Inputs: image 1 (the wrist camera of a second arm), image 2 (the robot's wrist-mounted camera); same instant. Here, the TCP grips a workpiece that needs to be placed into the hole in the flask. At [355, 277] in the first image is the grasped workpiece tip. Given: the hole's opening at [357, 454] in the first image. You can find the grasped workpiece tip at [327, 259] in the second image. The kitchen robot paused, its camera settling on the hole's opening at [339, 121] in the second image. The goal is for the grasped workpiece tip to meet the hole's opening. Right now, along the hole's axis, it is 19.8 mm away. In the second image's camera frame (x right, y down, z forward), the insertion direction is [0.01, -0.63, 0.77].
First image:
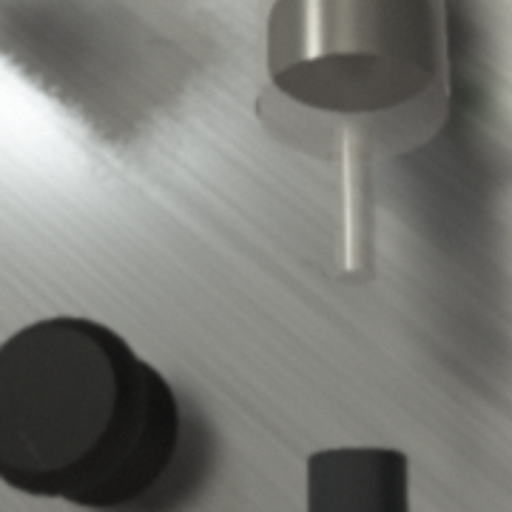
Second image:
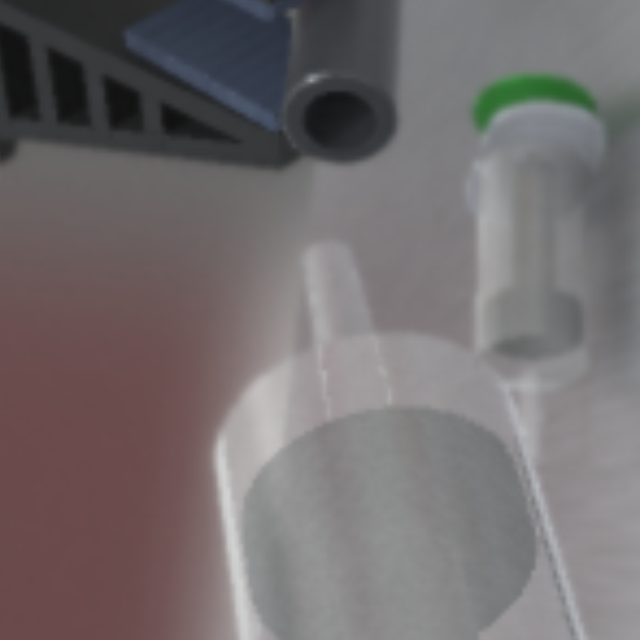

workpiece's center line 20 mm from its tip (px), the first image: [353, 129]
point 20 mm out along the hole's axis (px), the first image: [354, 276]
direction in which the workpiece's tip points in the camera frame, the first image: [0.02, 0.87, -0.49]
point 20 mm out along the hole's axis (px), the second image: [327, 259]
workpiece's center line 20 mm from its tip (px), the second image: [362, 421]
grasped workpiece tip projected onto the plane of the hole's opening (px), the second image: [339, 121]
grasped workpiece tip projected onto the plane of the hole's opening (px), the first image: [358, 454]
